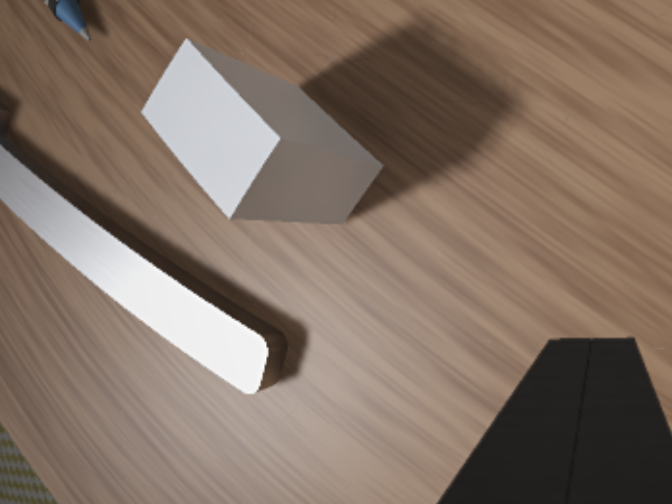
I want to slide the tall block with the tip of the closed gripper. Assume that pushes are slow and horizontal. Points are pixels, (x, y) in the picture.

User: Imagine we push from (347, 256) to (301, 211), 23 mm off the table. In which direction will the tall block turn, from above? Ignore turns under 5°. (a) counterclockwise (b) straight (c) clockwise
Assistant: c
